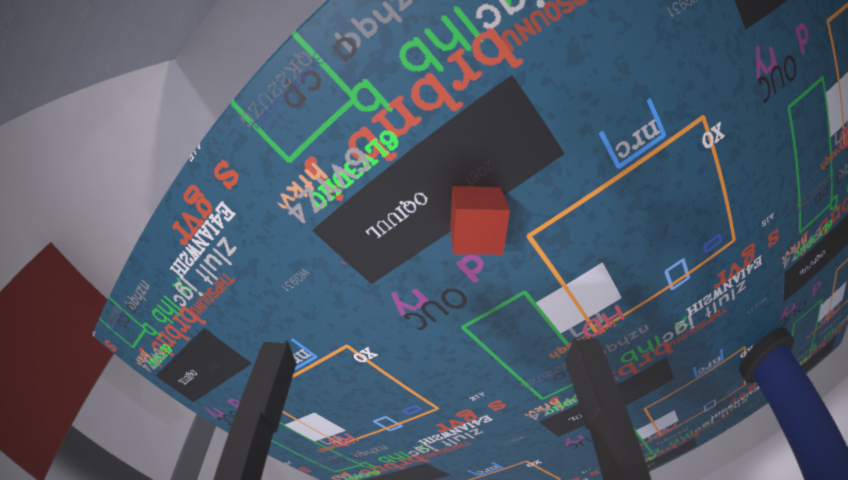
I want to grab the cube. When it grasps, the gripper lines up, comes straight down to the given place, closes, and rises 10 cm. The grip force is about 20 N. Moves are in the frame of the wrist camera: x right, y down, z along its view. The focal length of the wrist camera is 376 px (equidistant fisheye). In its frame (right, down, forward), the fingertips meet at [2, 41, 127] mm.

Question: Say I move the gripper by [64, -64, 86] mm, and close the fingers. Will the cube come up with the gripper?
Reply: No.

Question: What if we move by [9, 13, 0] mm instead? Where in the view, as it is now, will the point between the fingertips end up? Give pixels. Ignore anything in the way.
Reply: [456, 389]

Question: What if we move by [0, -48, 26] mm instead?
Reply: [429, 221]

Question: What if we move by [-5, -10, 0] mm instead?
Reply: [417, 329]

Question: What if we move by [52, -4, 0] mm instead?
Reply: [573, 338]

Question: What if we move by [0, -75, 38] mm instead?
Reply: [429, 162]

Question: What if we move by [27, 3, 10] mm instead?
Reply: [502, 353]

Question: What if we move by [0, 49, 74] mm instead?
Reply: [428, 397]

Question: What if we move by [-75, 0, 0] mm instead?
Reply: [233, 346]
